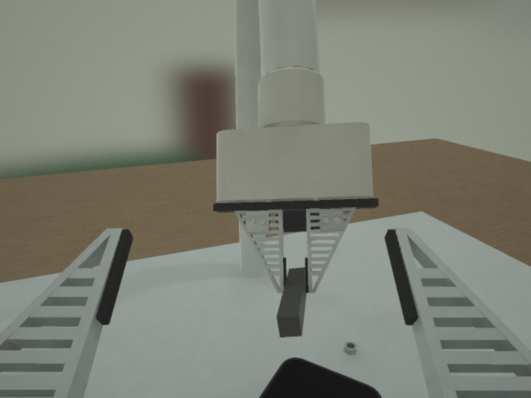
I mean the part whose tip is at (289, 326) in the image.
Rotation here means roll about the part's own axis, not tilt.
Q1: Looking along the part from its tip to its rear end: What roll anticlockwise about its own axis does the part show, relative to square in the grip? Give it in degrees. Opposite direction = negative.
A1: 6

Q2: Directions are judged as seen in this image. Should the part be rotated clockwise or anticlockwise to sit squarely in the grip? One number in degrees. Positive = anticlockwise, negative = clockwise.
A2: -6

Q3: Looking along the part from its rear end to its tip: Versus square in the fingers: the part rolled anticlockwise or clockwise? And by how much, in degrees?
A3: Clockwise, 6°
